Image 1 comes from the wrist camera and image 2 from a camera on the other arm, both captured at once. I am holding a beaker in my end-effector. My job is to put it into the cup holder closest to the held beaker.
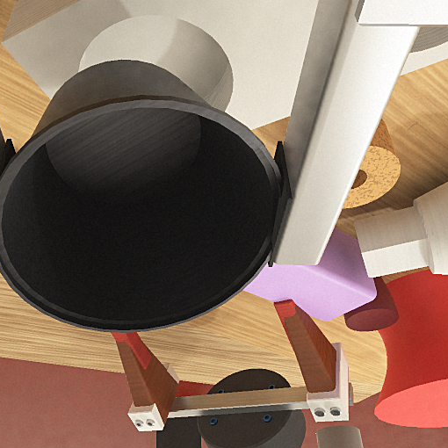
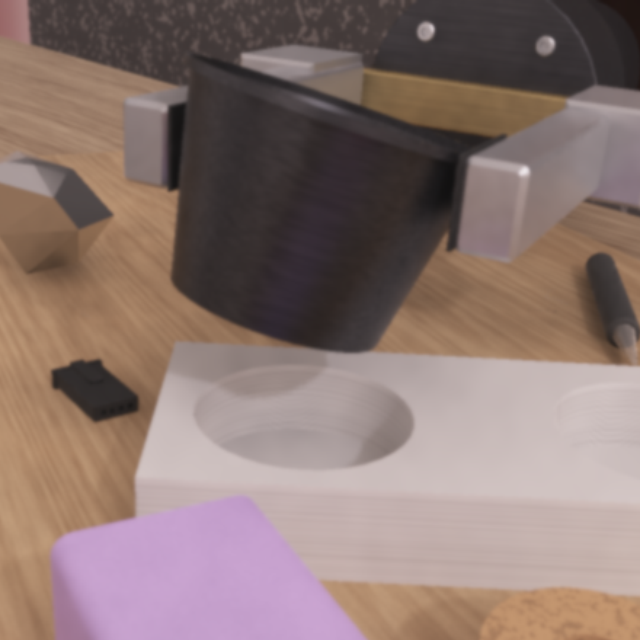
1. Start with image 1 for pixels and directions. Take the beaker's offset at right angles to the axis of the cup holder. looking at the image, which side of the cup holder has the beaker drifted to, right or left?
left

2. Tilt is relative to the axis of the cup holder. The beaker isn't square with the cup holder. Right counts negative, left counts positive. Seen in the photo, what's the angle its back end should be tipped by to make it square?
9°

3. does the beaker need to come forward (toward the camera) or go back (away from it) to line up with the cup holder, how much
forward, 1.0 mm

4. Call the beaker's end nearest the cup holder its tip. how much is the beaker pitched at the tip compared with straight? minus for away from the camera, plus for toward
-14°

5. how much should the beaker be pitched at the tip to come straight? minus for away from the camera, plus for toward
+14°
